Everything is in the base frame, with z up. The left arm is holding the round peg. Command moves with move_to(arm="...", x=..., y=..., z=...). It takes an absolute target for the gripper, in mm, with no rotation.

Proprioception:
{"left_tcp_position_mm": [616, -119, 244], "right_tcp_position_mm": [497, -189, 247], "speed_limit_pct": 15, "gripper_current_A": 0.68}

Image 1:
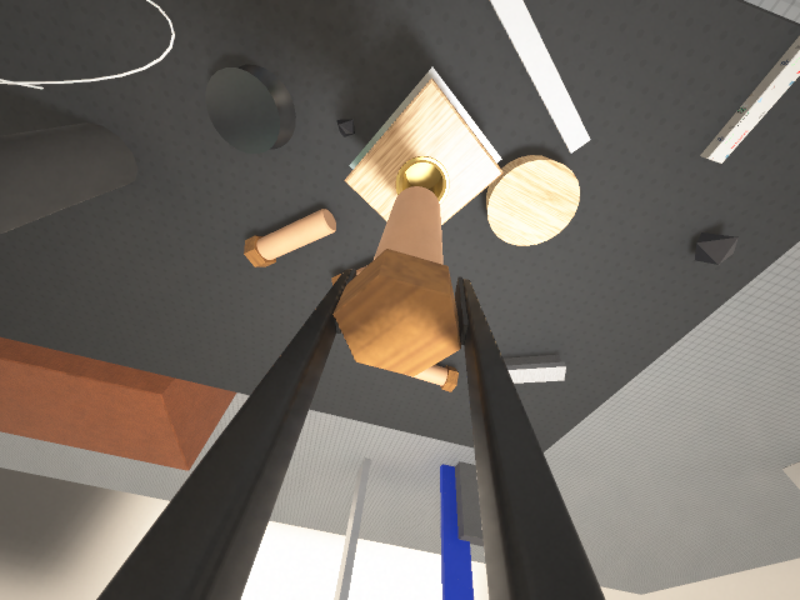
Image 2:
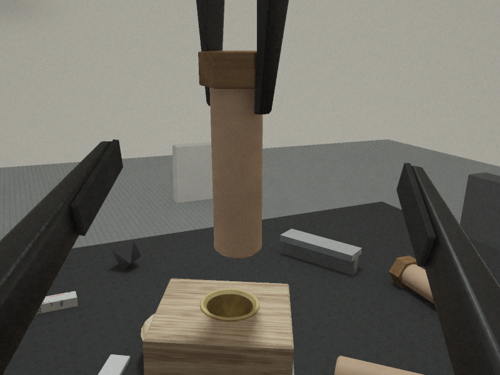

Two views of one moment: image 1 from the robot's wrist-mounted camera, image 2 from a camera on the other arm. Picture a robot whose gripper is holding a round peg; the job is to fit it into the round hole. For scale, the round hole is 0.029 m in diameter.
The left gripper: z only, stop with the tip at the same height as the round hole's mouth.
move_to(arm="left", x=616, y=-119, z=208)
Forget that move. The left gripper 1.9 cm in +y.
move_to(arm="left", x=616, y=-100, z=244)
